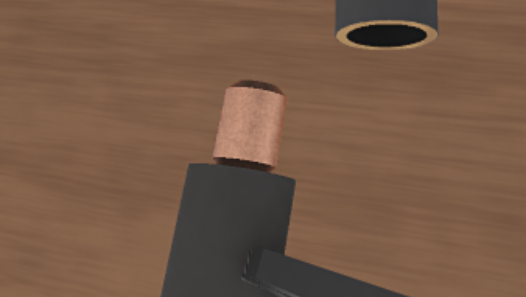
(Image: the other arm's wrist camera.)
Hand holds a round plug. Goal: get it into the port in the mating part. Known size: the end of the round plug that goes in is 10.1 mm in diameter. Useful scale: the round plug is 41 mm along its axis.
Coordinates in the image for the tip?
[258, 85]
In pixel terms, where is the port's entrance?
[386, 35]
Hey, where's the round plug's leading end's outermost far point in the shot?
[260, 89]
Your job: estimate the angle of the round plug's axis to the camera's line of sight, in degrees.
79
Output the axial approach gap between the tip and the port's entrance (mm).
0.6
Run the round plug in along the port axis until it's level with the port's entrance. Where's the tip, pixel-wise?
[258, 81]
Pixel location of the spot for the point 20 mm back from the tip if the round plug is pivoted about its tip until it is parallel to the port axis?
[252, 213]
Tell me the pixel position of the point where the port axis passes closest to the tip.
[386, 40]
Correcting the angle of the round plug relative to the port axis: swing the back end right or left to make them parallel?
Right
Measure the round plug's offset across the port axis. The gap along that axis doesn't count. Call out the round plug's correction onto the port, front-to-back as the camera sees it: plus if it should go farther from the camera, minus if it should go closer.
-26.9 mm
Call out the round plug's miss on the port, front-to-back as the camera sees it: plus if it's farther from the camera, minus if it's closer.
+26.9 mm
